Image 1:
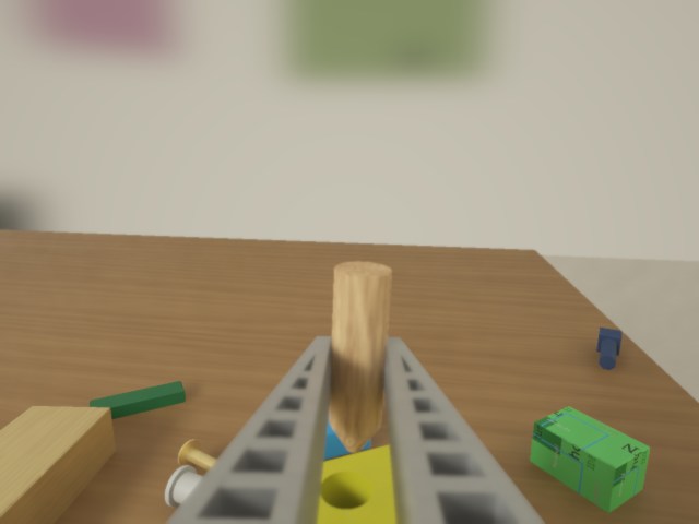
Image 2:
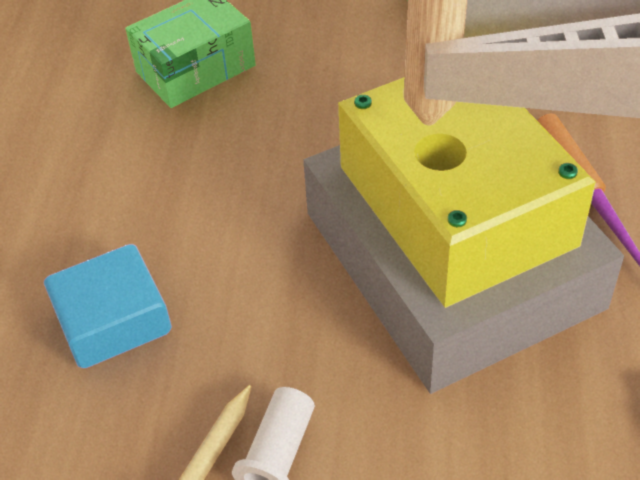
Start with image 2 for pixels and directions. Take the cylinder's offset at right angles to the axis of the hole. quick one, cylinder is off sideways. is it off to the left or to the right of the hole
to the left
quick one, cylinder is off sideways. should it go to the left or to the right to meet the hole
to the right
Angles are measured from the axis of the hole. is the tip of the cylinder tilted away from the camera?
no
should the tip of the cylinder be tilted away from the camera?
yes
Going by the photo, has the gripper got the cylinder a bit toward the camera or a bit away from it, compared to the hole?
A bit away from the camera, 1.3 mm.
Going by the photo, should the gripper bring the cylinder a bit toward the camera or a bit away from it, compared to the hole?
A bit toward the camera, 1.3 mm.
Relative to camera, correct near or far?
Near
